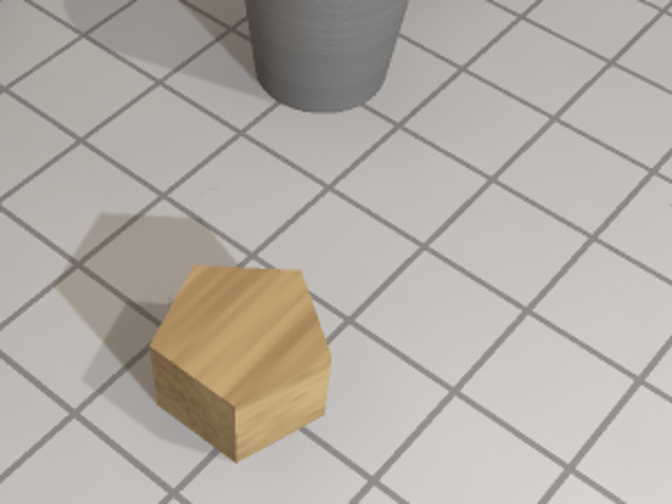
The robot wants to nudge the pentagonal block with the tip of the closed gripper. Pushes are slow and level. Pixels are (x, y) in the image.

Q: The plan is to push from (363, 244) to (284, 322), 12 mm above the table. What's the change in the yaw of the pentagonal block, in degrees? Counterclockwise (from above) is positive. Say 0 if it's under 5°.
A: 0
